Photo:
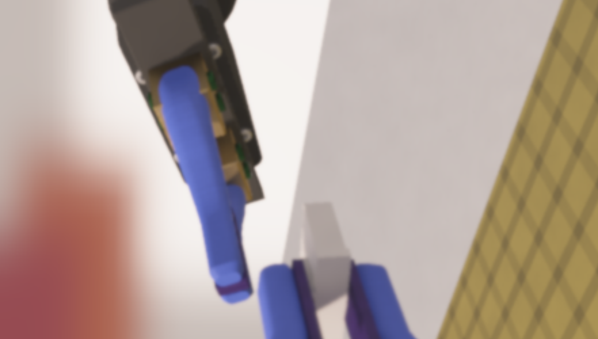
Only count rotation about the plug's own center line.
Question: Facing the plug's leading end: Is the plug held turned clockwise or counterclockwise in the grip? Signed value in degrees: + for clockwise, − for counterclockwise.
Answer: 5

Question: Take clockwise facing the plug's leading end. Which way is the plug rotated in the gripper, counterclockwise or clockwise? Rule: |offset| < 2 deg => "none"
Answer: clockwise

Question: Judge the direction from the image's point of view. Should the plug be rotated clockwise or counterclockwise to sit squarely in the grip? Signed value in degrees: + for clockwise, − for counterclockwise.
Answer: 5
